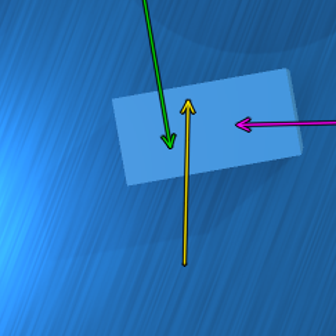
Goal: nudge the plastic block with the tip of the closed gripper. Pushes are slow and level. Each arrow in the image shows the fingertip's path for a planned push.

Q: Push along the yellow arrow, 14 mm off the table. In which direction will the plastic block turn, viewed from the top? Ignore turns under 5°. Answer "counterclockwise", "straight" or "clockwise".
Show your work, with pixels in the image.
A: The push goes from (184, 264) to (188, 101).
In the image, it goes mostly up.
The center of mass is at (213, 124).
The push's line passes left of the center of mass.
Pushing up, left of the center of mass, turns it clockwise.
Answer: clockwise
